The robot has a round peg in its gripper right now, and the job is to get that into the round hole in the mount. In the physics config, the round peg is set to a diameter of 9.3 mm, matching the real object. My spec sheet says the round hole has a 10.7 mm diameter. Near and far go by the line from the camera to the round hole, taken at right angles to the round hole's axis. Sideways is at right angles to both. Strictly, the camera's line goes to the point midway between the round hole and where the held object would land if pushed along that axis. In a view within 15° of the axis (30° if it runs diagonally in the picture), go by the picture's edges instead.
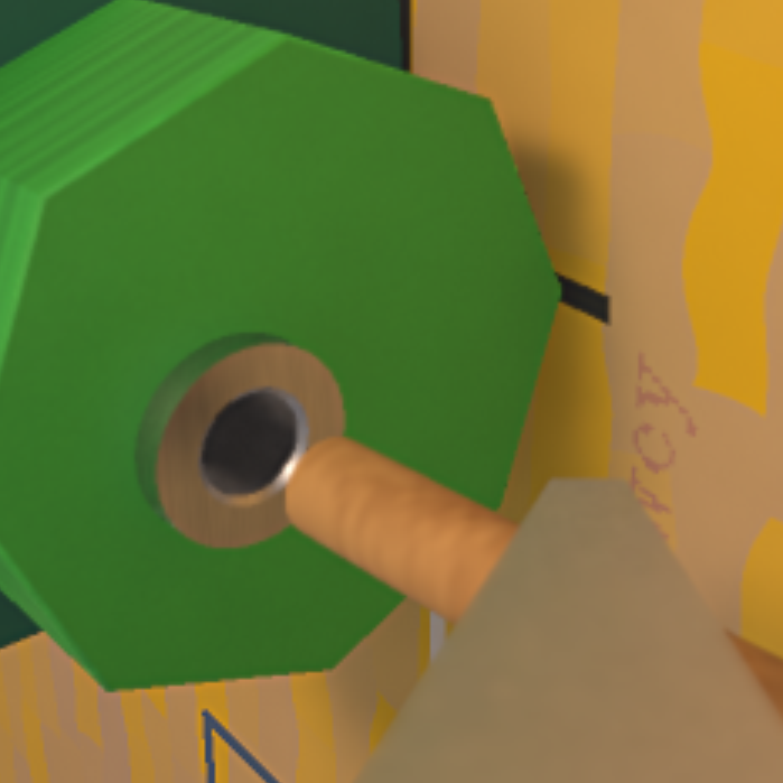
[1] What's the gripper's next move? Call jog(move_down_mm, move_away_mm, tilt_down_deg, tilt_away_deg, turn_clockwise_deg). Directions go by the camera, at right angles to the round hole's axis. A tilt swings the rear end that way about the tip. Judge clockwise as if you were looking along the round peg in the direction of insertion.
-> jog(0.5, 0.5, 1, 2, 0)
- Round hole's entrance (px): (255, 446)
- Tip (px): (328, 486)
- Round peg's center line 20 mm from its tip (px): (469, 565)
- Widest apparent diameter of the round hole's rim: 113 px
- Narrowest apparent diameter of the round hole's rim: 85 px
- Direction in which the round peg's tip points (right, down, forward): [-0.70, -0.20, 0.69]
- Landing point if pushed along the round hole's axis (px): (254, 440)
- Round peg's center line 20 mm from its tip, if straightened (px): (470, 573)
